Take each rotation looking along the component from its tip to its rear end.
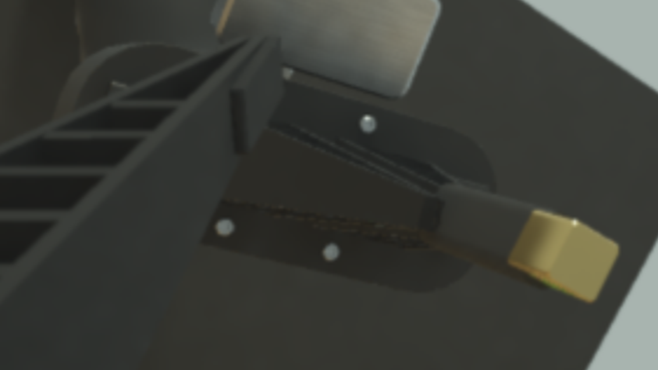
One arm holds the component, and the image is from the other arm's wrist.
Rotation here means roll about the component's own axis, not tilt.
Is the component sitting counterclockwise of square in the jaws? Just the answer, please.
no

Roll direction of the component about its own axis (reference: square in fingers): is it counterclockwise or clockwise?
clockwise
